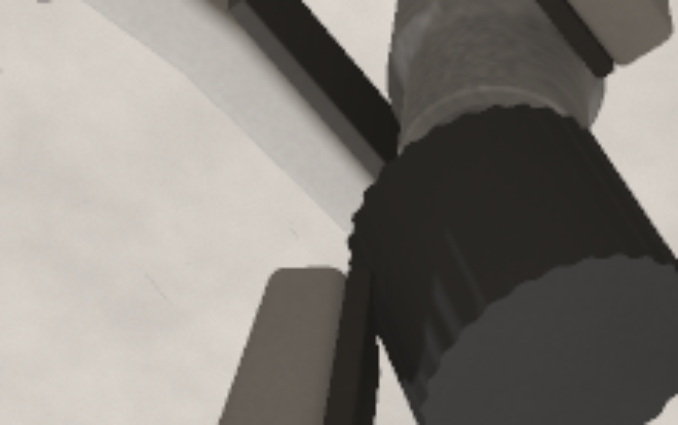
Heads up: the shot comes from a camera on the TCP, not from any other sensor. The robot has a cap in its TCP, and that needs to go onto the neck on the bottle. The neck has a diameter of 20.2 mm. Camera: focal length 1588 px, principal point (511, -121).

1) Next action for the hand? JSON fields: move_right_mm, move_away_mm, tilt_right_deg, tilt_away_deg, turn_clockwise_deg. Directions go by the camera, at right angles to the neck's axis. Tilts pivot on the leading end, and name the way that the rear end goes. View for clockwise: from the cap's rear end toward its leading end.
{"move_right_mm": 1.3, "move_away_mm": 1.5, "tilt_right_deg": -22, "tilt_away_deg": -9, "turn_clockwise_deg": 0}
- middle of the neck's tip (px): (494, 173)
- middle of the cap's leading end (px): (480, 215)
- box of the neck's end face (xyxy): [399, 91, 588, 252]
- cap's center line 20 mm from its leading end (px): (563, 367)
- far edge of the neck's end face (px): (492, 252)
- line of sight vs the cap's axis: 48 degrees
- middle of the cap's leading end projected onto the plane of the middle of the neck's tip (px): (482, 160)
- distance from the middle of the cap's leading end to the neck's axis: 0.002 m
